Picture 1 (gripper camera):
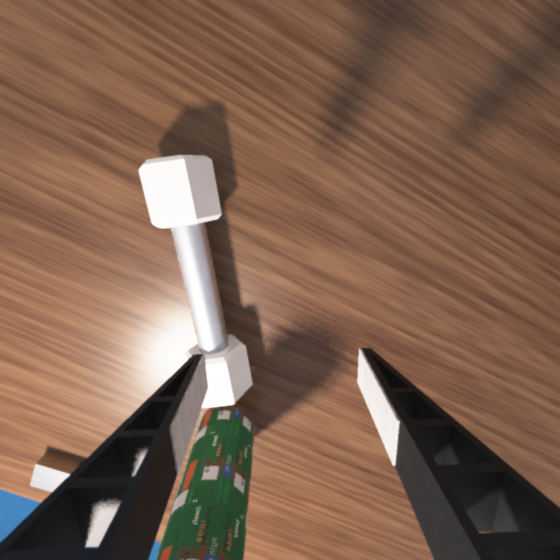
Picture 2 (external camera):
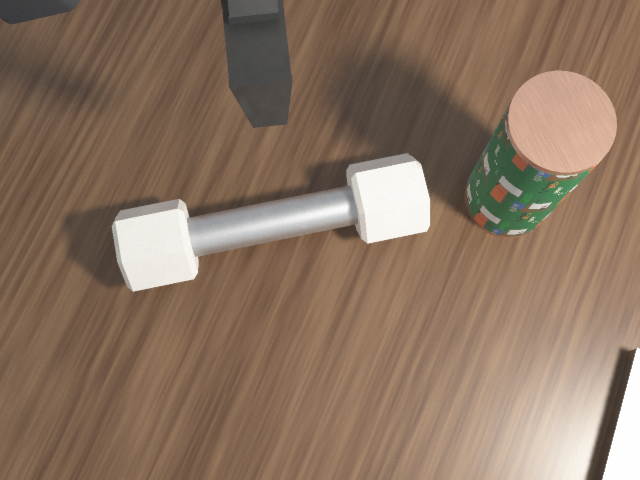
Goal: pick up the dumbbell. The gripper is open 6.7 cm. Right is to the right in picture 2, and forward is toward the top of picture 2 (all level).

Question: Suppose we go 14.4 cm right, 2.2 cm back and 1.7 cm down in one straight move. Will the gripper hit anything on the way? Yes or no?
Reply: Yes
